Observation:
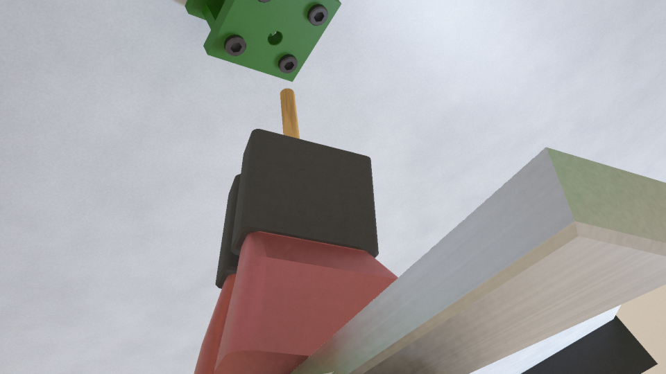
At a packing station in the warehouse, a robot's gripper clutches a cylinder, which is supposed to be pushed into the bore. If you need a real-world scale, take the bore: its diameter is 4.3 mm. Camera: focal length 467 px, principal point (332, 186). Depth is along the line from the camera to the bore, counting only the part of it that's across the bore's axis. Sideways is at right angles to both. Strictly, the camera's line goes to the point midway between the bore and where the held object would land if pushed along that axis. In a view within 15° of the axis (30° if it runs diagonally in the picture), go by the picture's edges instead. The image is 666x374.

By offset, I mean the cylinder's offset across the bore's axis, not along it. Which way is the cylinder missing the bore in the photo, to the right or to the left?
It's missing it to the left.
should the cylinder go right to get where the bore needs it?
yes
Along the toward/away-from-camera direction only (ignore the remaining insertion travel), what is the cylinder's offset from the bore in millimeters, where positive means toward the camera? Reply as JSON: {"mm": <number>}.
{"mm": -7.0}
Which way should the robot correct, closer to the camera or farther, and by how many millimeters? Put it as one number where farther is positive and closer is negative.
-7.0 mm
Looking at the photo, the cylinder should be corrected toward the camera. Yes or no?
Yes
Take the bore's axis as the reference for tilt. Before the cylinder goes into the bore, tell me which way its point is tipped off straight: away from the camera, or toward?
Away
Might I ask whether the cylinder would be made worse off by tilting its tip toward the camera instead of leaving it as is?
No
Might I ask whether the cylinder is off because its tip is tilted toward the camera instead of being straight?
No
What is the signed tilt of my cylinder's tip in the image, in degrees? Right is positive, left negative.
15°
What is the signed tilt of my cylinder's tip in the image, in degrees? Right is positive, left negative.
15°
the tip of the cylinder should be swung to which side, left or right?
left
